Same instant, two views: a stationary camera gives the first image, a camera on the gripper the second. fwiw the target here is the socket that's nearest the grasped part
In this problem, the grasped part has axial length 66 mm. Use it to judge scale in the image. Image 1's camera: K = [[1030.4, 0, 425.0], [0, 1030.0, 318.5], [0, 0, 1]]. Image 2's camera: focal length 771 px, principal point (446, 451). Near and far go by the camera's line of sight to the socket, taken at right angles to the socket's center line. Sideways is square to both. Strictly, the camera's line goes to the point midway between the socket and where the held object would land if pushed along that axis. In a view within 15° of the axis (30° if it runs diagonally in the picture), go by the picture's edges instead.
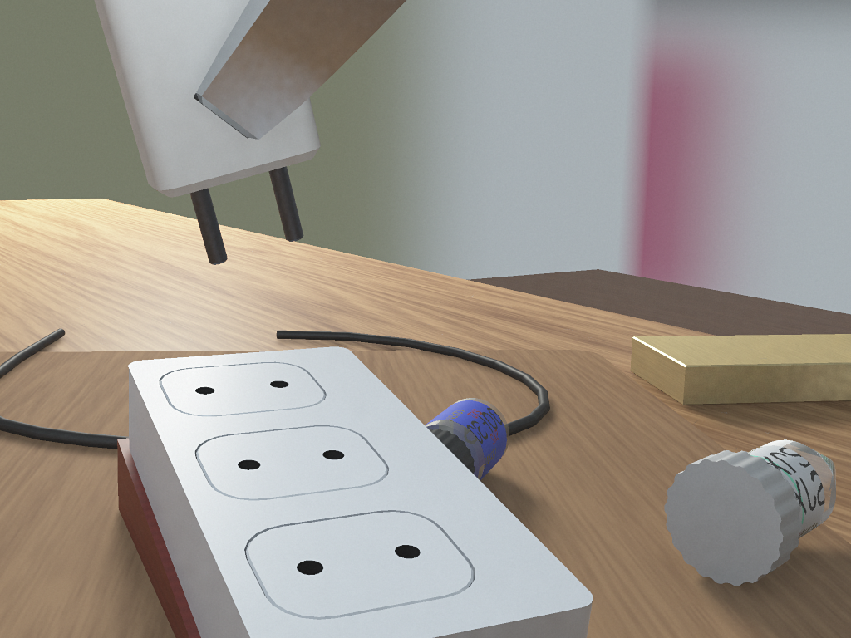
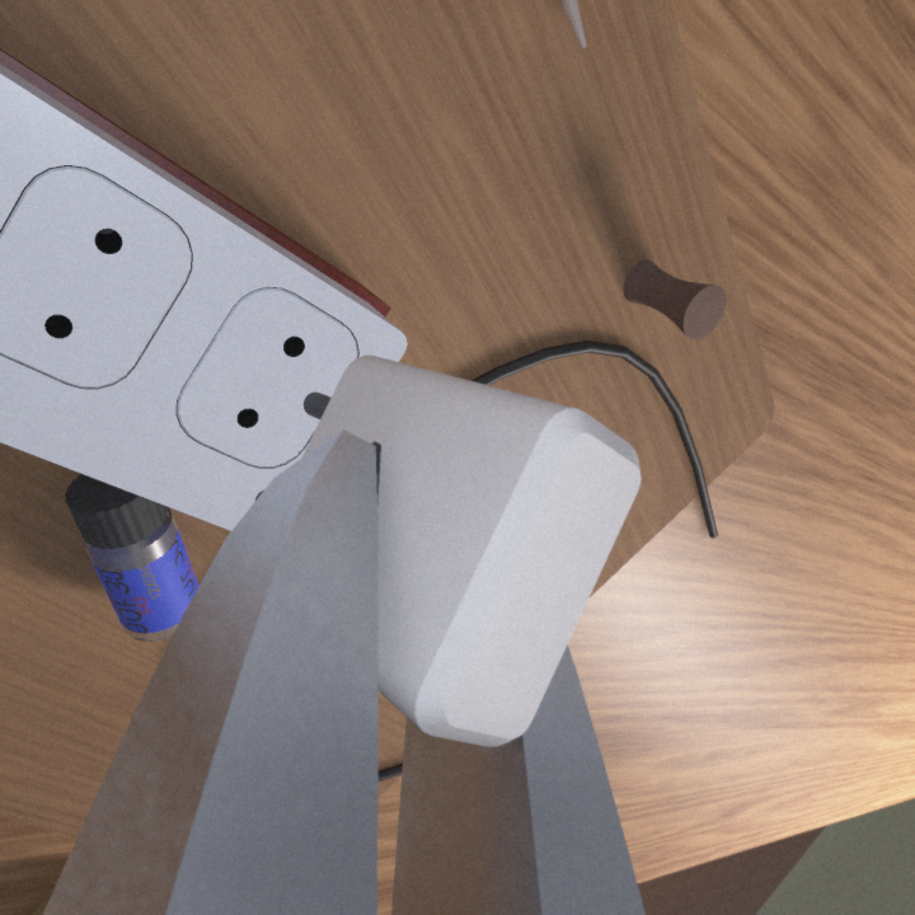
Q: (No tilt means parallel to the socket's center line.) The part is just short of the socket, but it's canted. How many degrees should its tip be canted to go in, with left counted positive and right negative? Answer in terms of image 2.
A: -15°
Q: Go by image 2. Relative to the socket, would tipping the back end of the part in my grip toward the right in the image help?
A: No
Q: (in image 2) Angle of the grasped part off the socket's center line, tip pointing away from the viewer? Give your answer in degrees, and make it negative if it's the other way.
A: 4
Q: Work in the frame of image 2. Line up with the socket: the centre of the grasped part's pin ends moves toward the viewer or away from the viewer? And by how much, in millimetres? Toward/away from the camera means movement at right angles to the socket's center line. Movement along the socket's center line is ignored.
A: 3 mm away
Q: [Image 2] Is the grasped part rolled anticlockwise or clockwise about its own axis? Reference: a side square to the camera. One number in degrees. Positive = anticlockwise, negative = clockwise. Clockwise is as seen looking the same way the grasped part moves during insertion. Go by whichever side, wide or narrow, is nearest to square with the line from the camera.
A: 3
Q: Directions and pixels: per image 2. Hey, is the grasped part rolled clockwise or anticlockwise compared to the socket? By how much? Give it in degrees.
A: 0 degrees
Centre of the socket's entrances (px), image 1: (242, 387)
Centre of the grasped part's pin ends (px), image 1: (257, 250)
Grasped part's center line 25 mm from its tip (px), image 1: (230, 147)
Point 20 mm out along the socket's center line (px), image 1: (245, 311)
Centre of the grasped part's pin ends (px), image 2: (289, 451)
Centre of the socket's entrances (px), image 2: (270, 382)
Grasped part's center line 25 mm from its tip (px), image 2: (360, 489)
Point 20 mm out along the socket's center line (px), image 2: (292, 419)
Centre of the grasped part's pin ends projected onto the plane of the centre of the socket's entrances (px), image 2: (249, 377)
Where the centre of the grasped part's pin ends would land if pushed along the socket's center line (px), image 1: (252, 394)
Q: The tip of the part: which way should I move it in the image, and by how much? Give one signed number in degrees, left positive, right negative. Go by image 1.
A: 16°
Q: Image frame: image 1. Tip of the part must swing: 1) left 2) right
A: 1
